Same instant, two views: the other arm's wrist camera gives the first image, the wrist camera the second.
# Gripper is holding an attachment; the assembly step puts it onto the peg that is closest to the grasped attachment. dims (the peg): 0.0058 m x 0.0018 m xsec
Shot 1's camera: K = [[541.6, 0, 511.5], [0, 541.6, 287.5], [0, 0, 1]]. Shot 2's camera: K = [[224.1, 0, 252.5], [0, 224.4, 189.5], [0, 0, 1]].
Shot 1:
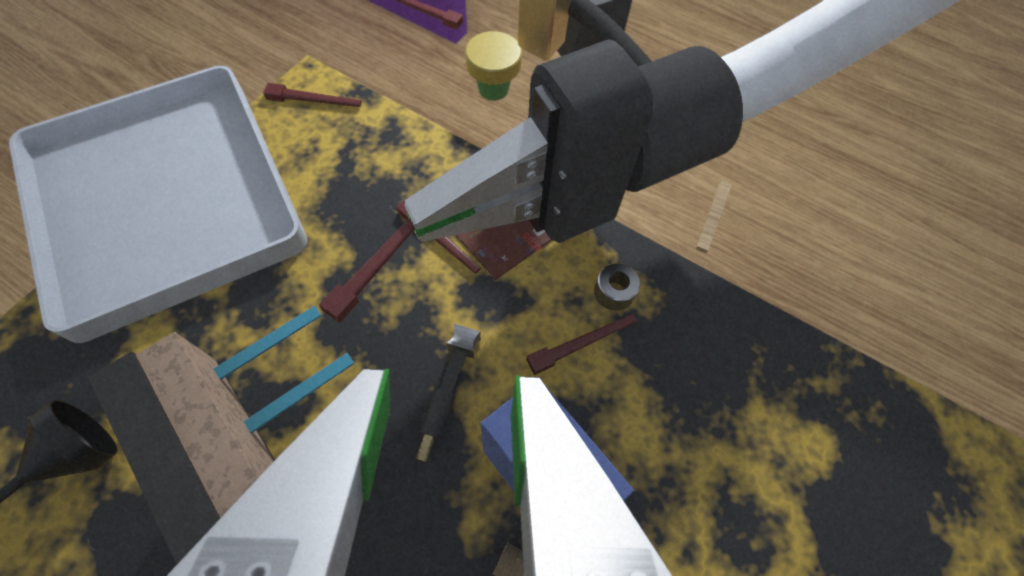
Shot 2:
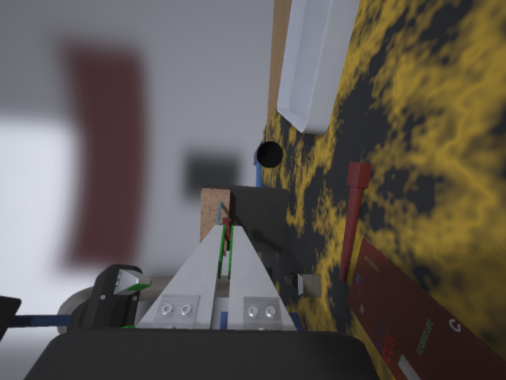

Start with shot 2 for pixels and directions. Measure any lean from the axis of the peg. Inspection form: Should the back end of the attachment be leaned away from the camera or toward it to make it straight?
The back end should be leaned 19° away from the camera.

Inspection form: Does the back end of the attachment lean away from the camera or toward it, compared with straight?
The back end leans 19° toward the camera.

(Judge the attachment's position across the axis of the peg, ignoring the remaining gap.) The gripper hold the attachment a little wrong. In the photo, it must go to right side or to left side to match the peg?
Left side

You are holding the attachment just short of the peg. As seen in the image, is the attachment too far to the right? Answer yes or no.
Yes

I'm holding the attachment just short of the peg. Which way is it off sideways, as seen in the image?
Right.
